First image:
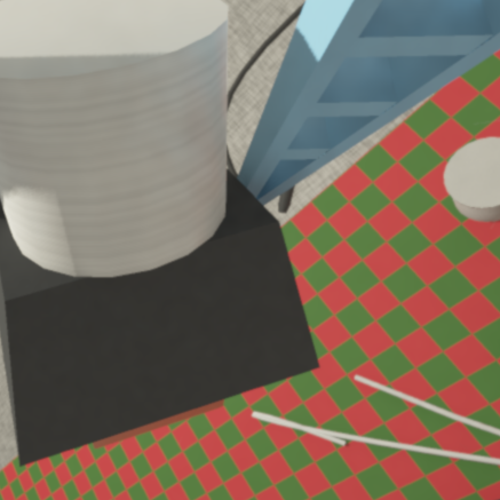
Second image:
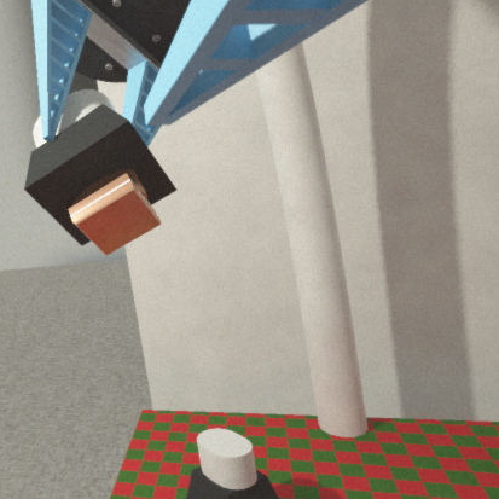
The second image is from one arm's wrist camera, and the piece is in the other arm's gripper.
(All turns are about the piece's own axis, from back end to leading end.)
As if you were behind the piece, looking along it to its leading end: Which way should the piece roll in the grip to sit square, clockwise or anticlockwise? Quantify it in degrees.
clockwise, 15 deg
